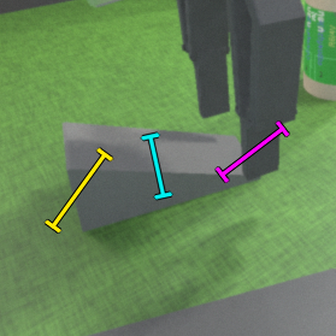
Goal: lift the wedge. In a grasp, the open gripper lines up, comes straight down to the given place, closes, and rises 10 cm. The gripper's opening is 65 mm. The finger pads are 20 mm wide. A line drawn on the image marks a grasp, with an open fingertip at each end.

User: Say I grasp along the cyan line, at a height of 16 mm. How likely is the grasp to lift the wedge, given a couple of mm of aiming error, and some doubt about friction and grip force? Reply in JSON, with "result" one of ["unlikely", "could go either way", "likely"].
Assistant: {"result": "likely"}
